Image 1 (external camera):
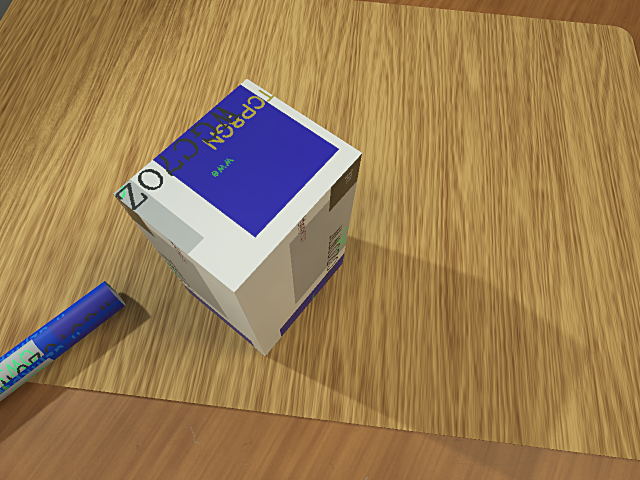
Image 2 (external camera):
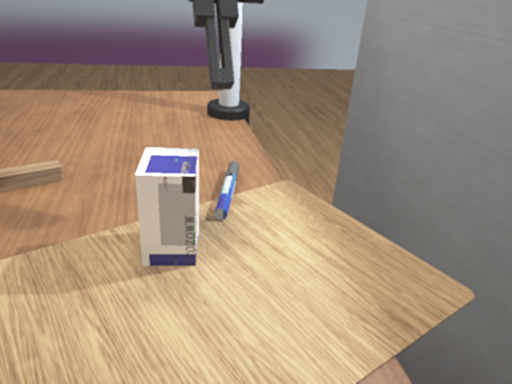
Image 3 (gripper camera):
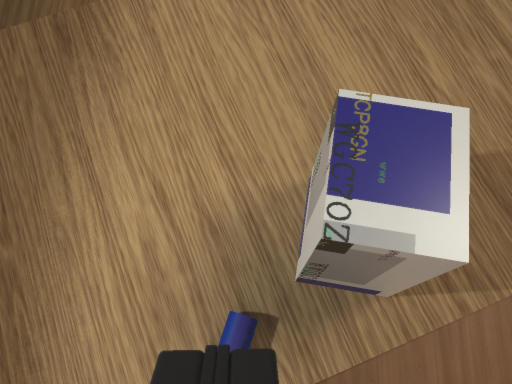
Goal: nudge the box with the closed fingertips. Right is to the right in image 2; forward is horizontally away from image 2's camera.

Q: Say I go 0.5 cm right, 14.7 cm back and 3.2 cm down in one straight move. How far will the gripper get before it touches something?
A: All the way
